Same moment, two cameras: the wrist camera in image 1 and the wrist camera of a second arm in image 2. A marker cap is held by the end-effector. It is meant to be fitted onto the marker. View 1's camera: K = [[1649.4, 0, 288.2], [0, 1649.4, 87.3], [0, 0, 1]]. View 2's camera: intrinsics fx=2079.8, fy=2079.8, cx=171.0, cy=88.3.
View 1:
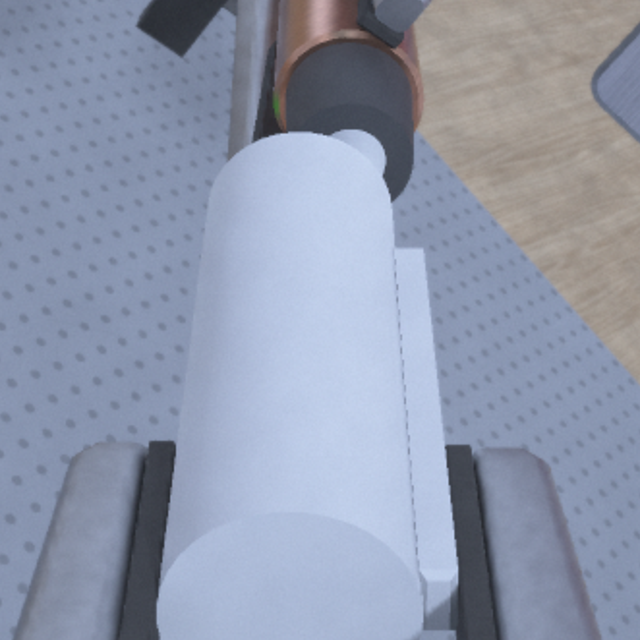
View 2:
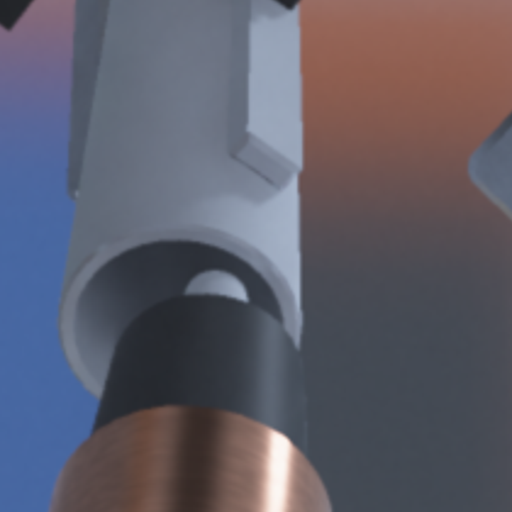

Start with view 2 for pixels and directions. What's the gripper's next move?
Swing the marker cap's back end 2 degrees right, pivoting on its leading end. Shift the marker cap 2.3 mm right and 4.4 mm toward the camera. Then push it straight on.
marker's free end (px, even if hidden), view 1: [352, 205]
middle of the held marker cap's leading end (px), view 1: [299, 212]
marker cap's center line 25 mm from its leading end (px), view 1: [295, 369]
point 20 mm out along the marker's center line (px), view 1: [356, 315]
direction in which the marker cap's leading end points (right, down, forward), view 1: [0.02, -0.43, 0.90]
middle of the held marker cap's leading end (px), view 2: [178, 330]
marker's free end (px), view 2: [216, 297]
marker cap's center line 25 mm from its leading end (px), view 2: [191, 157]
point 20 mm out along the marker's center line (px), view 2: [231, 161]
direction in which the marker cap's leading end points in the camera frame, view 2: [-0.04, 0.45, -0.89]
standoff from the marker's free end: 2.2 mm
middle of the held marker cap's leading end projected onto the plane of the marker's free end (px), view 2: [176, 347]
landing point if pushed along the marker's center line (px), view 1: [300, 202]
